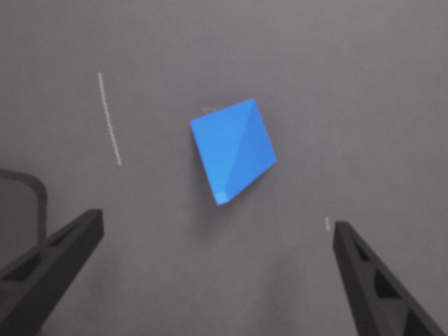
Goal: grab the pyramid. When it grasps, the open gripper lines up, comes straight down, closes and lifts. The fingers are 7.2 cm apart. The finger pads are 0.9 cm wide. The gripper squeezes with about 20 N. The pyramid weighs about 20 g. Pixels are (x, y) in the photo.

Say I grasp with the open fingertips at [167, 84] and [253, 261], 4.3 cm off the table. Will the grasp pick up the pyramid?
Yes.
